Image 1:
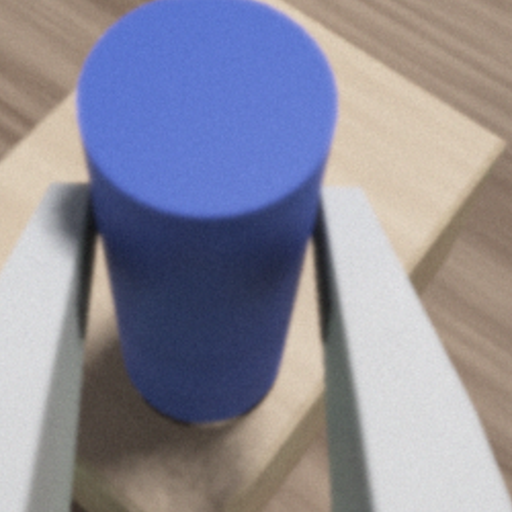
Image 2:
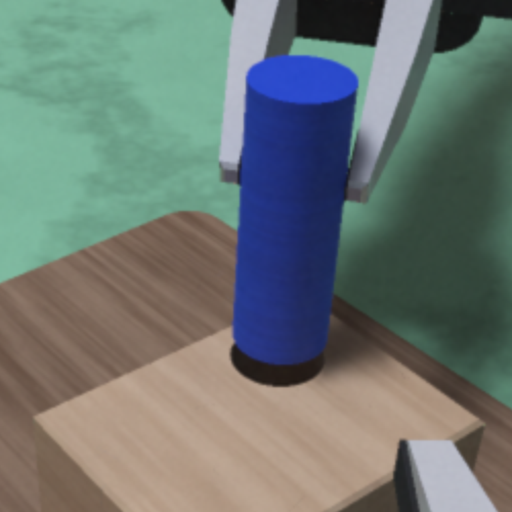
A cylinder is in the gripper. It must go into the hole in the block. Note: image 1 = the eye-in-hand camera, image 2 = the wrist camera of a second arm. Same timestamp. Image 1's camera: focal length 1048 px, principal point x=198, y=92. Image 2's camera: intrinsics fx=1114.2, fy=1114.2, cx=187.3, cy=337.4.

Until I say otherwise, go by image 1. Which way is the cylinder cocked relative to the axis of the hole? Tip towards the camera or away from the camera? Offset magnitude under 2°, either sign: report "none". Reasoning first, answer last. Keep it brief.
If it were straight, the cylinder would be seen about 18° from end-on
It's seen about 18° from end-on
Its top leans 18 - 18 = 0°
Answer: none
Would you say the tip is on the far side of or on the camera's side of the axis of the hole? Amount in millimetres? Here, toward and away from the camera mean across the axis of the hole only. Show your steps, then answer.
Image 1: tip at x=203, y=340, hole at x=203, y=348
Image 2: tip at x=279, y=334, hole at x=277, y=356
Let g be the gap along the axis, d the offset away from image 1's camera, and s the offset to the right in image 1
s ≈ -0.1 mm
In image 1 it looks 1.1 mm out along the axis: 0.31 g + 0.95 d = 1.1
In image 2 it looks 5.7 mm out along the axis: 0.78 g - 0.62 d + 0.09 s = 5.7
Solving: g = 6.5 mm, d = -1.0 mm
Answer: Camera's side, 1.0 mm
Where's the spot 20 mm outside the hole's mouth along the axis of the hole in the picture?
x=204, y=303
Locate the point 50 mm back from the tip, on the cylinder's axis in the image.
x=205, y=195
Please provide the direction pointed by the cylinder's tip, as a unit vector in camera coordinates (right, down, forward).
[0.00, 0.52, 0.85]
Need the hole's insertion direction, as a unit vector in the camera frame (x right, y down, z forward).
[0.00, 0.52, 0.85]
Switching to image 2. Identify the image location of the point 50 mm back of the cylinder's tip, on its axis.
x=294, y=163
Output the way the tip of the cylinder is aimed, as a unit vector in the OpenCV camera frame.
[-0.02, 0.79, 0.62]
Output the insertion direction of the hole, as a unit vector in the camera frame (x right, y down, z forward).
[-0.02, 0.79, 0.62]
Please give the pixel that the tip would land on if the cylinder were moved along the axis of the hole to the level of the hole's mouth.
x=278, y=354
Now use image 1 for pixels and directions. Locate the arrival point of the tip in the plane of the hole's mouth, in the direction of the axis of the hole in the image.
x=202, y=354
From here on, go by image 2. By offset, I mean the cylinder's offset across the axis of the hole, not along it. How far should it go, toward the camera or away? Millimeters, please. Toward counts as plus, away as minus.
+0.9 mm
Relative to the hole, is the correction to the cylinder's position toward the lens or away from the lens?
Toward the lens
